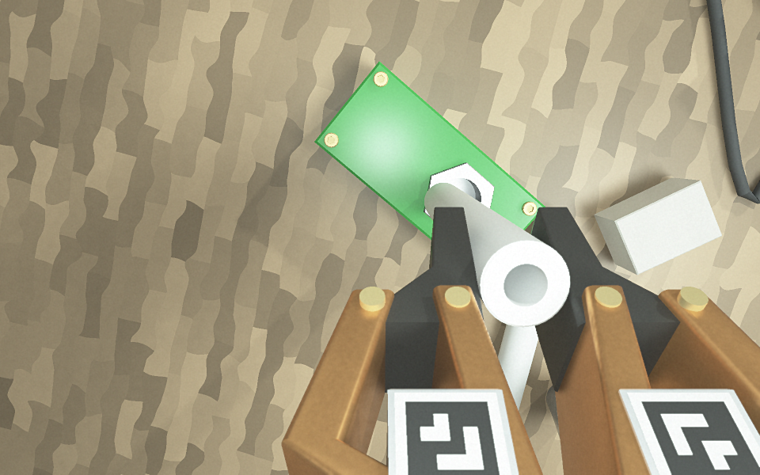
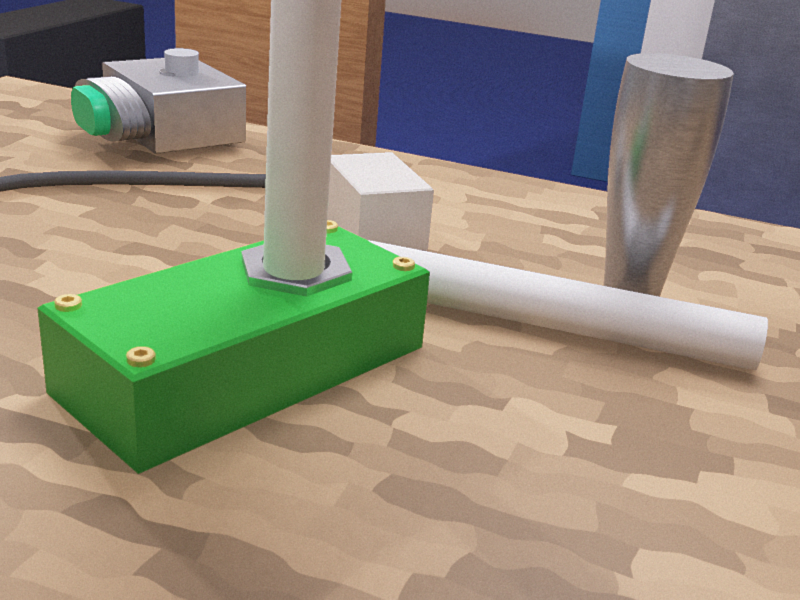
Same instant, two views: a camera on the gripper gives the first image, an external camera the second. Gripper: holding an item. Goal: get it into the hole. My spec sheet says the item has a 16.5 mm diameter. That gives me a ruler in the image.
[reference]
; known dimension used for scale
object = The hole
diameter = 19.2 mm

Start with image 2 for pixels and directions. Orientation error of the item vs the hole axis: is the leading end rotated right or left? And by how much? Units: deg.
Left, 1°
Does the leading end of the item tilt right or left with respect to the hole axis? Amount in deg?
Left, 1°
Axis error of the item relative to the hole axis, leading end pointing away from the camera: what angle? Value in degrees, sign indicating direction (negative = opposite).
0
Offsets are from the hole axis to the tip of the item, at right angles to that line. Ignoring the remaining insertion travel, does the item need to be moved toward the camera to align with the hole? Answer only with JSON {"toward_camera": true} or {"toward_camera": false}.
{"toward_camera": false}
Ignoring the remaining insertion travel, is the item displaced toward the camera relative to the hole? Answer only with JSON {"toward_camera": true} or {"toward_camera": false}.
{"toward_camera": true}
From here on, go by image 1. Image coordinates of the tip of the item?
(443, 201)
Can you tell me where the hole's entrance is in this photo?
(459, 199)
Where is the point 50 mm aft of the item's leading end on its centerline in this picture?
(459, 218)
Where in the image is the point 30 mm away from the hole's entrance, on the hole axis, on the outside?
(471, 207)
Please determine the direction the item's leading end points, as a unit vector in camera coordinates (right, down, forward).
[0.01, -0.18, 0.98]
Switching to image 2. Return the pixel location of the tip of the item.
(293, 266)
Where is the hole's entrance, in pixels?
(296, 260)
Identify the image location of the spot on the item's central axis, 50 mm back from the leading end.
(302, 84)
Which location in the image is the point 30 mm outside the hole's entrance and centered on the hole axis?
(299, 157)
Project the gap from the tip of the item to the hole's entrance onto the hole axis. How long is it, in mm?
1.6 mm
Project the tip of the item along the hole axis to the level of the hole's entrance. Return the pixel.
(293, 271)
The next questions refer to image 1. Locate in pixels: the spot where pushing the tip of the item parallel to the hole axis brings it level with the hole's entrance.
(442, 201)
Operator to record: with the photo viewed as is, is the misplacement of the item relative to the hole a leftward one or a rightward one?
Leftward
